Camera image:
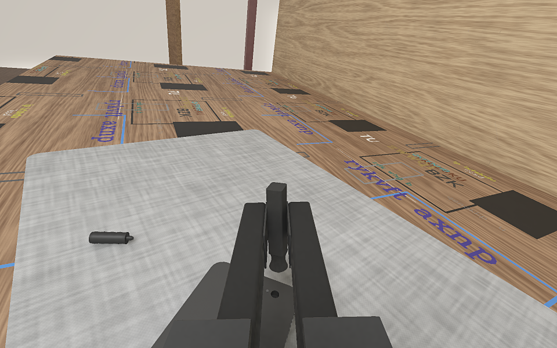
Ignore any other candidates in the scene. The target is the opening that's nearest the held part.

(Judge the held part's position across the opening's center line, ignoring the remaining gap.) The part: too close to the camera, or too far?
Too close
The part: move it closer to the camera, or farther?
Farther
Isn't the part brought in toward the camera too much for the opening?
Yes
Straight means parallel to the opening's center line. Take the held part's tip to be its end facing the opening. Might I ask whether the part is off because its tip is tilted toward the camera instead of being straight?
Yes
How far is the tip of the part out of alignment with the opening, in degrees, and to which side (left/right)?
10 degrees, right
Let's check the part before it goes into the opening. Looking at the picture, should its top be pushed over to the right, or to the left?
Right
